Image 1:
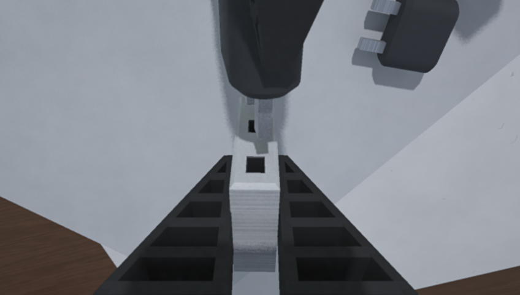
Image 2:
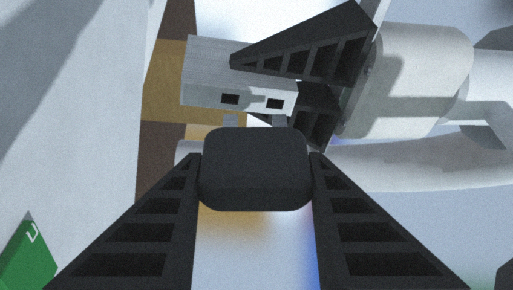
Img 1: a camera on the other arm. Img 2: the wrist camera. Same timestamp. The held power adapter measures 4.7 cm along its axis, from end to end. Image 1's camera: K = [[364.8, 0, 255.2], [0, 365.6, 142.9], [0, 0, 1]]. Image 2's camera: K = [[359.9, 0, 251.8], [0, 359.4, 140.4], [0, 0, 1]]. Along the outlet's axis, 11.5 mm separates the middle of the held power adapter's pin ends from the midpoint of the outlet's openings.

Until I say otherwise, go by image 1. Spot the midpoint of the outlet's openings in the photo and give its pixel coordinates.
(256, 143)
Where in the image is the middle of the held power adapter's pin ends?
(256, 116)
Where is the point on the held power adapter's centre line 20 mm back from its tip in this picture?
(257, 56)
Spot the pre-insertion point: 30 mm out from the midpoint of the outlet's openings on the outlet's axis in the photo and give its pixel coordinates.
(256, 62)
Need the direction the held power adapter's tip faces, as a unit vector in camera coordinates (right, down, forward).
[-0.01, 0.83, 0.55]
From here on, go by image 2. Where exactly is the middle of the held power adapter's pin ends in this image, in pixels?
(254, 116)
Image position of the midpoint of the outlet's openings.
(252, 101)
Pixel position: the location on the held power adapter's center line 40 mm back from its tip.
(255, 184)
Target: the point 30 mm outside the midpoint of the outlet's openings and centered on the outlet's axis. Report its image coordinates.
(256, 145)
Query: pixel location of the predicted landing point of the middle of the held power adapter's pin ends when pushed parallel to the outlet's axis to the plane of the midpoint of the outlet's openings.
(253, 101)
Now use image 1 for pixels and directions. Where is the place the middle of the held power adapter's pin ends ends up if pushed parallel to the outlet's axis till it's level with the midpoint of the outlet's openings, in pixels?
(256, 144)
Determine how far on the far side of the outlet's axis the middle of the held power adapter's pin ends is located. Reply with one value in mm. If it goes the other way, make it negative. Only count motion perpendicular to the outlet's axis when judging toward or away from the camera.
-0.4
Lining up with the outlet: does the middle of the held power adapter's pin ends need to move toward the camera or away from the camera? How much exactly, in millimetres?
Away, 0.4 mm
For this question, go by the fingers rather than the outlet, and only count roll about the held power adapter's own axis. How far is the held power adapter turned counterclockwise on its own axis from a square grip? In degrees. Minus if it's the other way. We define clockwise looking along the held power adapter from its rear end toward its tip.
0
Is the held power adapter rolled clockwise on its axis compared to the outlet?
No
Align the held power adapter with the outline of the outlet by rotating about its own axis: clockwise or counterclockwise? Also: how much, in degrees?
Clockwise, 10°
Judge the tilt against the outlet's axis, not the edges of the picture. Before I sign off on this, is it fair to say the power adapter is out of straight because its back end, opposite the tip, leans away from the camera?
Yes
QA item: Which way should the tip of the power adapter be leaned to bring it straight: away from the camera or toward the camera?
The tip should be leaned 3° away from the camera.
